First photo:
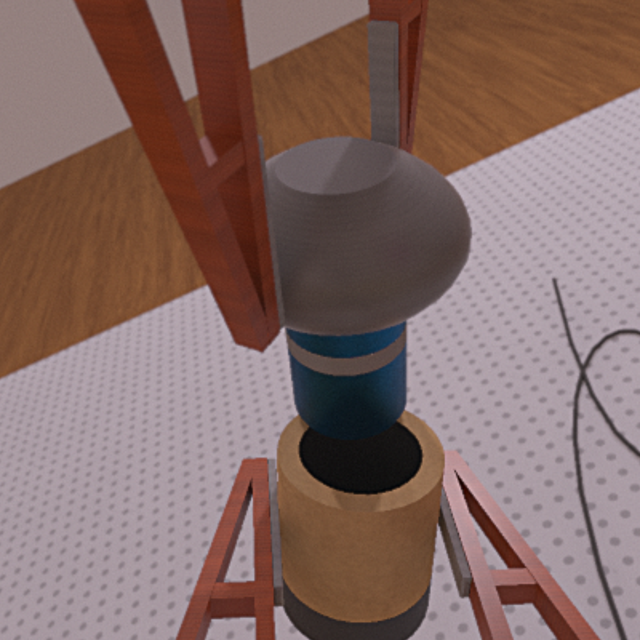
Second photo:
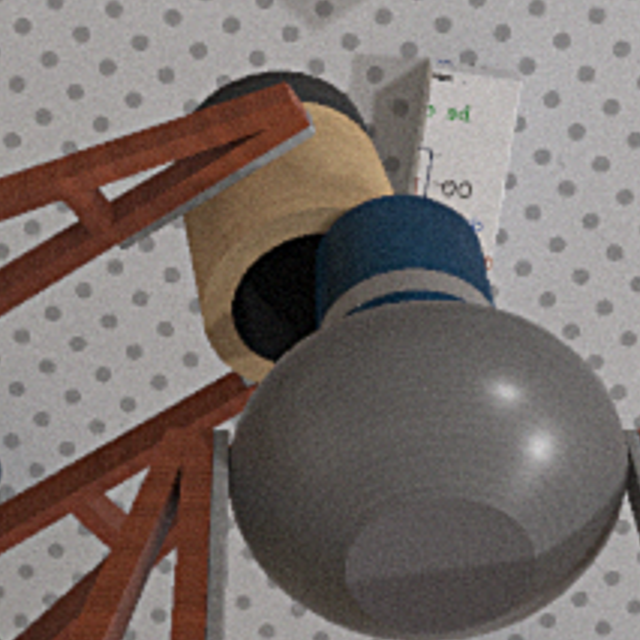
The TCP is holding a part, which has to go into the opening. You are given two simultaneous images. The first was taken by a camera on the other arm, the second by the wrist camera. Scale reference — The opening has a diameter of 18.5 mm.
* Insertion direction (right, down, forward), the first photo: [0.01, 0.89, 0.46]

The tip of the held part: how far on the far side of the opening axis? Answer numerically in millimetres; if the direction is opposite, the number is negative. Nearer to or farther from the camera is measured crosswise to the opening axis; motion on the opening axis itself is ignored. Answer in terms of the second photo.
-2.9

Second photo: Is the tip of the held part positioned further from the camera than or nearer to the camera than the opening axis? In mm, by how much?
2.9 mm nearer
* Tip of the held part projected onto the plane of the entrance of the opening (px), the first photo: [350, 406]
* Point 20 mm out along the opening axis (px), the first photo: [365, 337]
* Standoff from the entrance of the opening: 1.5 mm
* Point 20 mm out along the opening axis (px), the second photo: [353, 429]

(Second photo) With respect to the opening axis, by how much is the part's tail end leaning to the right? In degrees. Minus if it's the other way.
-8

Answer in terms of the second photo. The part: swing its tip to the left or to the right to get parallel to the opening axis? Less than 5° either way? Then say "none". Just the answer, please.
Left
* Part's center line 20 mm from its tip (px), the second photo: [415, 385]
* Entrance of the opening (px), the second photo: [315, 301]
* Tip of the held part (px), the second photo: [398, 260]
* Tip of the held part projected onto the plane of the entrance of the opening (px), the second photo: [395, 252]
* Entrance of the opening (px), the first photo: [360, 449]

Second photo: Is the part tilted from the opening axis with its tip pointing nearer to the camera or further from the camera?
Further

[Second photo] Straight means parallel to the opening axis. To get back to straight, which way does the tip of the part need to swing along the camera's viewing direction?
Toward the camera

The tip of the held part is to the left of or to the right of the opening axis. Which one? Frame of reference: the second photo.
Right
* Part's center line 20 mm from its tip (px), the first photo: [344, 301]
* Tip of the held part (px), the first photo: [350, 399]
